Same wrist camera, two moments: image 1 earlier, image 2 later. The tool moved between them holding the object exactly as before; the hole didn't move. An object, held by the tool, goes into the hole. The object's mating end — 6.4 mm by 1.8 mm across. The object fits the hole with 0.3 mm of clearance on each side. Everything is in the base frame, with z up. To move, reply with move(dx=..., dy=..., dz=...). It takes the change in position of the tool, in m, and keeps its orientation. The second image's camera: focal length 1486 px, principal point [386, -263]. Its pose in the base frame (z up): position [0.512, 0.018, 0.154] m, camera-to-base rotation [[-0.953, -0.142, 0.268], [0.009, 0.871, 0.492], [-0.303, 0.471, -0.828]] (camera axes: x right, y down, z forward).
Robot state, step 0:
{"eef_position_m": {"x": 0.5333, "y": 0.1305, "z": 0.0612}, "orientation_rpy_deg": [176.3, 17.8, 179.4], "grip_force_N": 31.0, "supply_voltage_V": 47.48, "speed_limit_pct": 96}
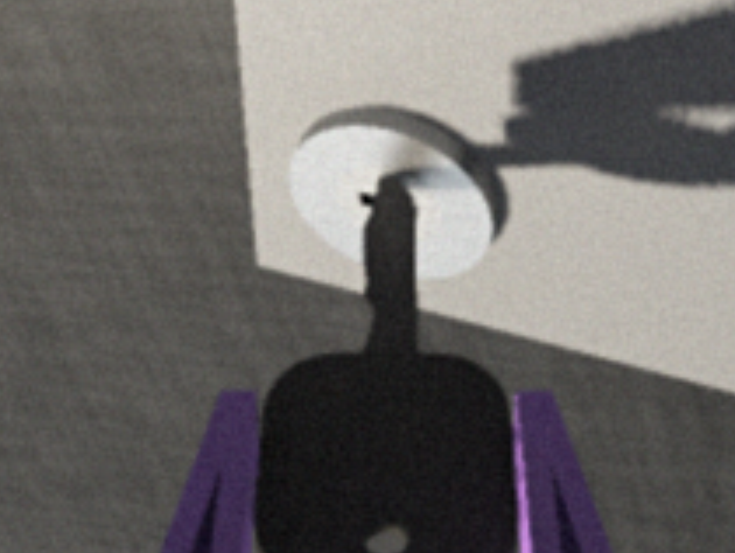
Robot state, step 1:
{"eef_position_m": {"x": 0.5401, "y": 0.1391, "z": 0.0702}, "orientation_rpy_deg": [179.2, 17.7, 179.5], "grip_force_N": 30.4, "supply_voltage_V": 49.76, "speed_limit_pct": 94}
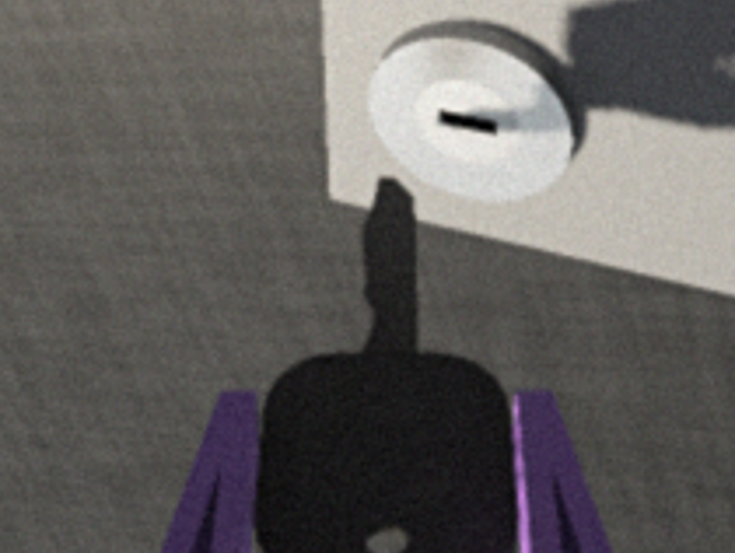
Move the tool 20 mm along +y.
move(dx=0.0000, dy=0.0200, dz=0.0000)
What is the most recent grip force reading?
30.4 N
